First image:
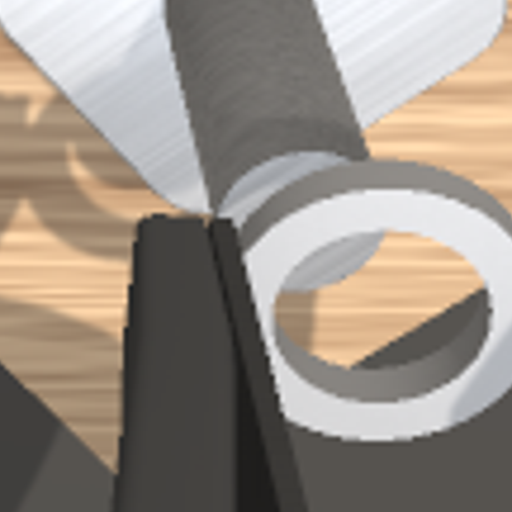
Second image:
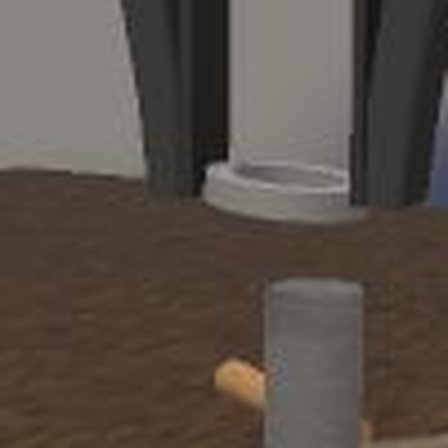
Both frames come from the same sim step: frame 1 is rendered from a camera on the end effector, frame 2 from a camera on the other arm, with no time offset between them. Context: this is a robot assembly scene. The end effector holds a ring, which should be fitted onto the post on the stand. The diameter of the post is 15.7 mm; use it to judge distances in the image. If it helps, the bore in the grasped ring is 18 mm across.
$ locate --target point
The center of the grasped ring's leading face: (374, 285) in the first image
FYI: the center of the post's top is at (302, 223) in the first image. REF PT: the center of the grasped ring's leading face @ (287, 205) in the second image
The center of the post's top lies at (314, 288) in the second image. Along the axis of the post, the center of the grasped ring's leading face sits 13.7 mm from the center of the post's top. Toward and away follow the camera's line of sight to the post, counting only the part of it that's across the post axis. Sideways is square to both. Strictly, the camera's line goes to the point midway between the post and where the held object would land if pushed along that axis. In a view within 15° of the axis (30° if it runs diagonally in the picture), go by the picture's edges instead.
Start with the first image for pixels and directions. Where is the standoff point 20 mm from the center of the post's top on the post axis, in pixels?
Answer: (344, 363)

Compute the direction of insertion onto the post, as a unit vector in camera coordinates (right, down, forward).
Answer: [0.01, -0.50, 0.86]

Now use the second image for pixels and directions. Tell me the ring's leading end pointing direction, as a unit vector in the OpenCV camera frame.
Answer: [-0.10, 0.97, 0.22]

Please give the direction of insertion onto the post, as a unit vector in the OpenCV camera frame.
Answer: [-0.01, 0.98, 0.19]

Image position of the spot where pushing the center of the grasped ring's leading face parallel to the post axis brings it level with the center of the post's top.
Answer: (286, 291)

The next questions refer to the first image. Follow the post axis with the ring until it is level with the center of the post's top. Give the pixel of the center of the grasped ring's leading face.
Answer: (343, 193)

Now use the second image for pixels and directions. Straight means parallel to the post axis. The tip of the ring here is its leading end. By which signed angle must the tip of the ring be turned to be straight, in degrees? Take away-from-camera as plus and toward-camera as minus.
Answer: -3°

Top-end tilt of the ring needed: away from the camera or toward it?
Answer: The top end needs tilting 3° away from the camera.

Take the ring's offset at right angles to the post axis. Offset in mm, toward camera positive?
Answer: 1.9 mm

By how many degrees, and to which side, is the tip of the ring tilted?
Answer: 5° to the left

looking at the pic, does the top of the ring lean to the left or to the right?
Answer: right

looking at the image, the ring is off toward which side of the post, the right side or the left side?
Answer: the left side
